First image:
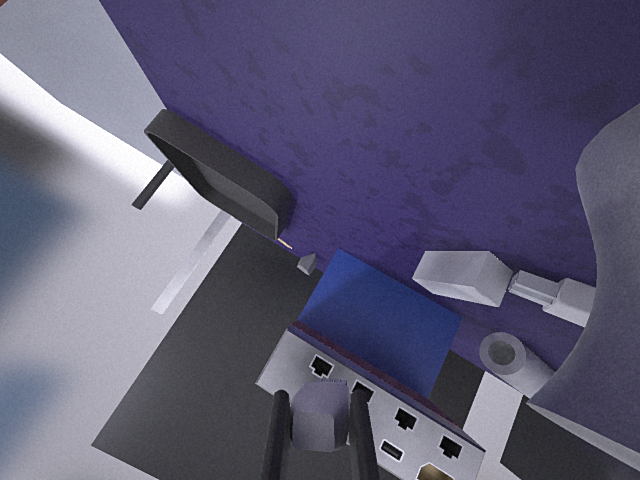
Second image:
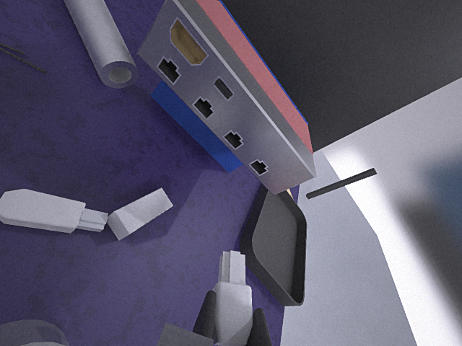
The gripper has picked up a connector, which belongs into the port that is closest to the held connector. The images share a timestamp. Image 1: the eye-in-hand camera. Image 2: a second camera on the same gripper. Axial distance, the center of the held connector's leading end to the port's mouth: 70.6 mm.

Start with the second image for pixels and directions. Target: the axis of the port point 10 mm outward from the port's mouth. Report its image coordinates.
[257, 175]
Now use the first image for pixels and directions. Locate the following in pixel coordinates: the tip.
[332, 388]
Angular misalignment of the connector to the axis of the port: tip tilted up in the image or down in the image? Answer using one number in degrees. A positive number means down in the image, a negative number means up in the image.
-1
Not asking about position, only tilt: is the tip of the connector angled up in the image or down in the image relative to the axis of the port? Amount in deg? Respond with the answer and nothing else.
1 deg up
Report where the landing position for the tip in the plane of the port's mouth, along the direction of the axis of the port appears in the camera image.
[327, 355]
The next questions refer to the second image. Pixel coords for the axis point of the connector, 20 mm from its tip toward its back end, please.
[231, 300]
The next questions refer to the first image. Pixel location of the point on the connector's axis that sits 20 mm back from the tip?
[323, 409]
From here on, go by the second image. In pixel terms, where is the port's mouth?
[258, 167]
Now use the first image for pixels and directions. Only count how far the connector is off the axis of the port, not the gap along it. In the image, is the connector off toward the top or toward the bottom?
Top
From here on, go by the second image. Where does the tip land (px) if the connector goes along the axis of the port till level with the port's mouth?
[251, 171]
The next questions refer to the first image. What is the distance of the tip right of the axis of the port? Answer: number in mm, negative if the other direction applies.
3.6
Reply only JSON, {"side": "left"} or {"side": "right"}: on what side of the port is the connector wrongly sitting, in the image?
{"side": "right"}
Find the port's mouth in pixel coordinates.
[321, 366]
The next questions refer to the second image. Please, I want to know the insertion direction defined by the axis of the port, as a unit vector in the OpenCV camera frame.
[0.22, -0.62, 0.75]
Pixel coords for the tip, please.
[232, 255]
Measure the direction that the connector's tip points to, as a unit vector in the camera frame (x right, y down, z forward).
[0.03, -0.66, 0.75]
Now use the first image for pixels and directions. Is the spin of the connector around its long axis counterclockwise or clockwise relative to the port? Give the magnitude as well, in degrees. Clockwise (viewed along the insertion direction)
30 deg counterclockwise
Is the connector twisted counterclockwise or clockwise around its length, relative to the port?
counterclockwise
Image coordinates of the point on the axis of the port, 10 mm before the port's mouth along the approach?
[321, 369]
